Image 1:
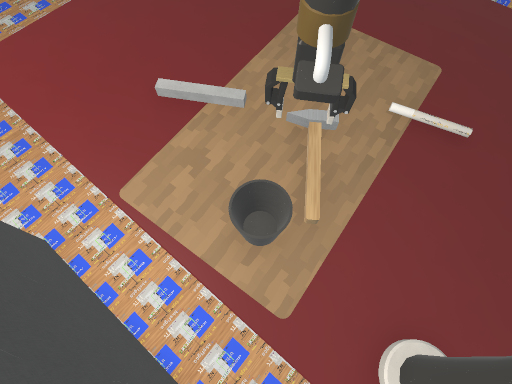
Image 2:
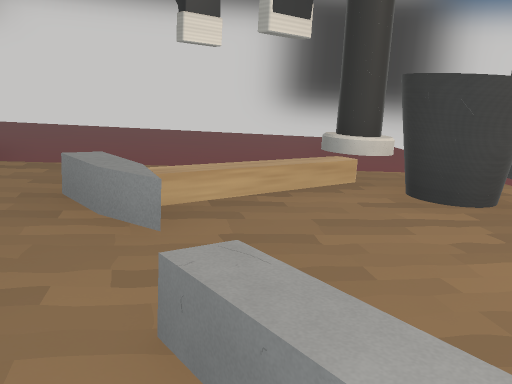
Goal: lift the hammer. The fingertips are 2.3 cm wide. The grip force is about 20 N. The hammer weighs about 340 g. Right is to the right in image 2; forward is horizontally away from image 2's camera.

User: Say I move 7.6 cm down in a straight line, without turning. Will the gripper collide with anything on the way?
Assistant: Yes
